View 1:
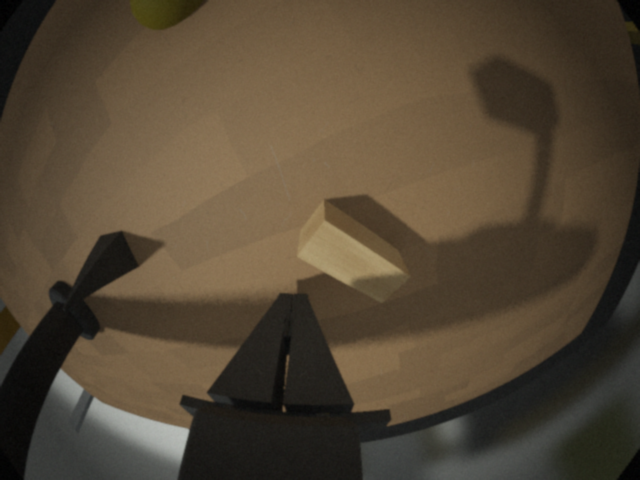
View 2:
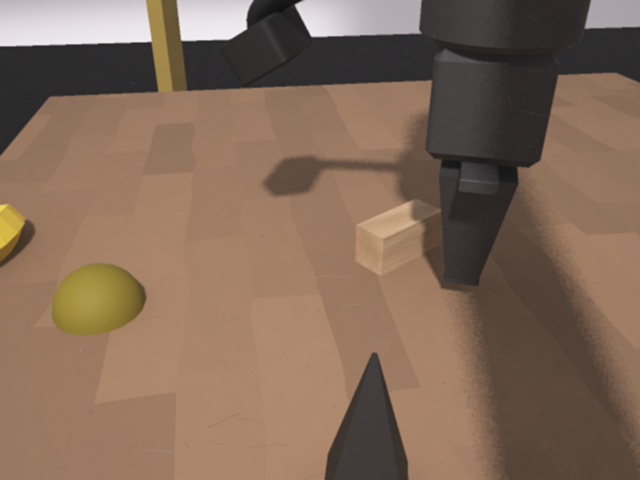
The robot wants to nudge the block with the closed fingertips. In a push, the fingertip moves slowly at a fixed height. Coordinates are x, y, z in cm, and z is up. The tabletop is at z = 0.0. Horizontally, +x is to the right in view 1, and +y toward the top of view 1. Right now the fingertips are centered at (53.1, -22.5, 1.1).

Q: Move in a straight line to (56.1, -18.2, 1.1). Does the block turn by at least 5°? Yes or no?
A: Yes
